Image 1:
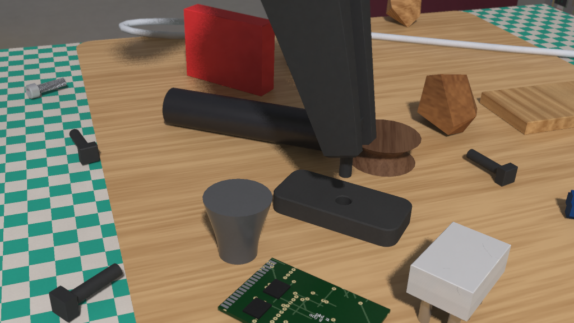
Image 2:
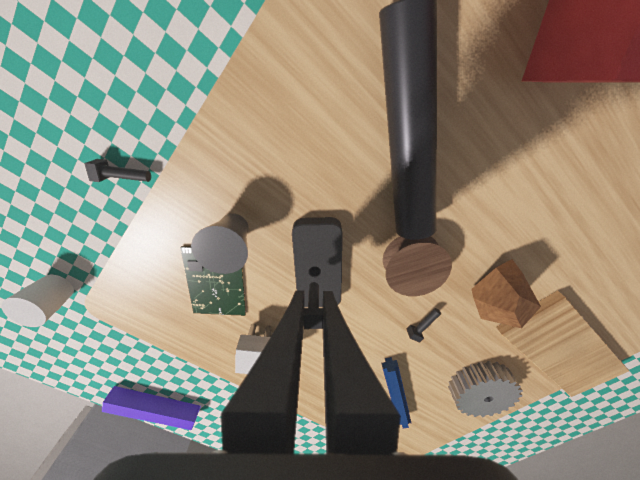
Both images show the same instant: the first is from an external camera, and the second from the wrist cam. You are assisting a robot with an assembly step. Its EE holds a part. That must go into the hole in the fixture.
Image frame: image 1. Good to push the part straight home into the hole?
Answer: Yes. It's lined up and straight, so slide it straight in.
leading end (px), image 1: (345, 174)
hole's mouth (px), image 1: (343, 200)
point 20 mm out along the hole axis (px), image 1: (346, 164)
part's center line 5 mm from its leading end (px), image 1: (345, 165)
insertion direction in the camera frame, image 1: [-0.03, 0.87, 0.50]
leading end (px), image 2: (313, 286)
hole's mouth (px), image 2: (315, 271)
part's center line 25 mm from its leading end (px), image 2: (313, 316)
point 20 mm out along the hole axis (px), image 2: (314, 291)
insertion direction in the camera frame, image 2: [0.00, -0.49, 0.87]
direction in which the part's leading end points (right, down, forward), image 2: [0.00, -0.49, 0.87]
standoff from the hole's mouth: 15 mm
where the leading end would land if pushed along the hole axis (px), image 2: (314, 271)
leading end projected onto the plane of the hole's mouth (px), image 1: (342, 200)
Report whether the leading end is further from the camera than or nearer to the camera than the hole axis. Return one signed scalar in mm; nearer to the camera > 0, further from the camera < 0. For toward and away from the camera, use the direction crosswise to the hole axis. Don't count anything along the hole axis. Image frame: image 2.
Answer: 0
